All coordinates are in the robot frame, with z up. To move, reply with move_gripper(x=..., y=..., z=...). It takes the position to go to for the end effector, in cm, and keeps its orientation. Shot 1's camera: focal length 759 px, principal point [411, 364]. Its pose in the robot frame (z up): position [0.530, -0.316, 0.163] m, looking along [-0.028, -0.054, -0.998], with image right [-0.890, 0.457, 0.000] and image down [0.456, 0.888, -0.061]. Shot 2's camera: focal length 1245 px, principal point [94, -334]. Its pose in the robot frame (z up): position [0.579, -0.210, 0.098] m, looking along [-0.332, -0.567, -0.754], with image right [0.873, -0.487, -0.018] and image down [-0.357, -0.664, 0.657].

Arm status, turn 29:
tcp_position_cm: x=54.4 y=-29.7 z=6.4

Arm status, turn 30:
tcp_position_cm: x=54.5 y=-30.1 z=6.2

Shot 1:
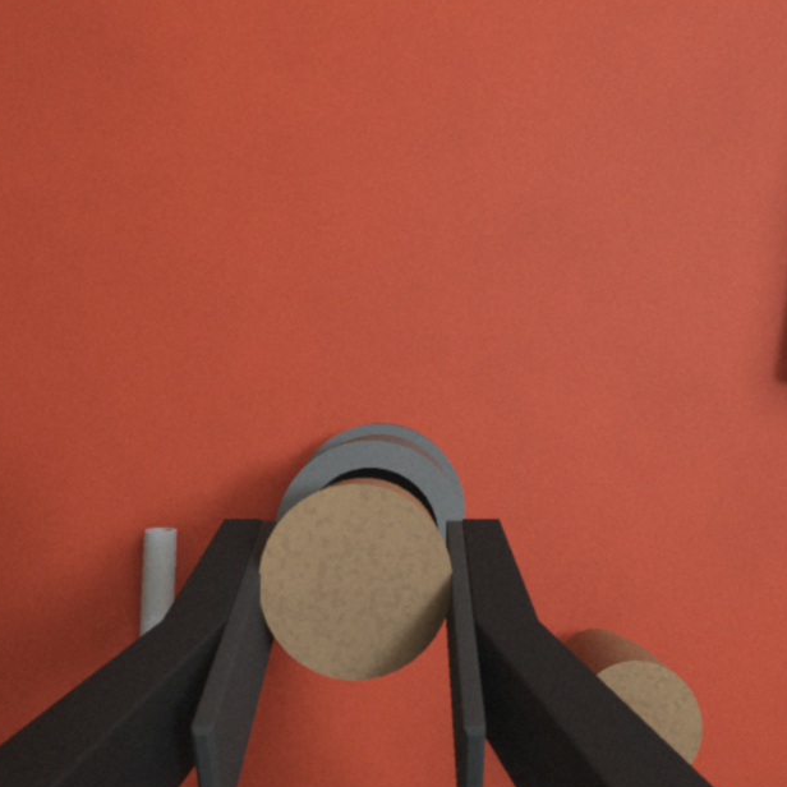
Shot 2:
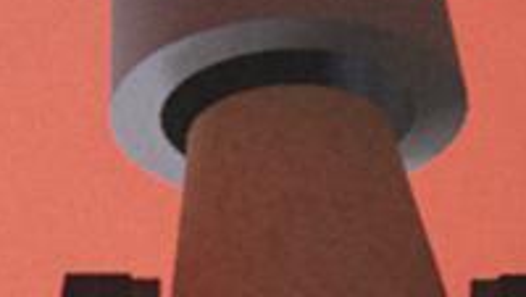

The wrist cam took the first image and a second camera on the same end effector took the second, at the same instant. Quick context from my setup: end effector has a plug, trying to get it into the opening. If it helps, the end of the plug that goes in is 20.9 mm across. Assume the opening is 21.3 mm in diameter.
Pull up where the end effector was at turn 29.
x=54.4 y=-29.7 z=6.4
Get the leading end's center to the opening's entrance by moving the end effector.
move_gripper(x=54.5, y=-30.1, z=6.0)
